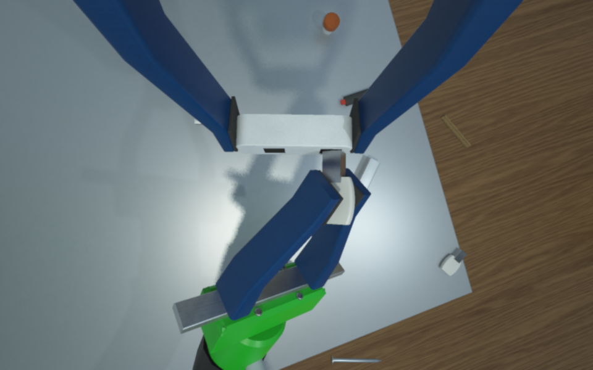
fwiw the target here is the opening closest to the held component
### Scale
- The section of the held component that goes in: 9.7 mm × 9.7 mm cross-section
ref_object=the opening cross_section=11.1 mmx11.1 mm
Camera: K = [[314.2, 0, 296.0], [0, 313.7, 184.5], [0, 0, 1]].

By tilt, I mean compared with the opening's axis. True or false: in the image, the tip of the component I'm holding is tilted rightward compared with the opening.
True
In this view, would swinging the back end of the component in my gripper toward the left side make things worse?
Yes
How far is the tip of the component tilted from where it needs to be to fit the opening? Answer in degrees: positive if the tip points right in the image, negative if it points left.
+1.5°
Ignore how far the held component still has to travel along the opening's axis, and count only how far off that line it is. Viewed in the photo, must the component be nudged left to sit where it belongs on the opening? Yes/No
Yes
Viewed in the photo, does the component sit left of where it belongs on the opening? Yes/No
No
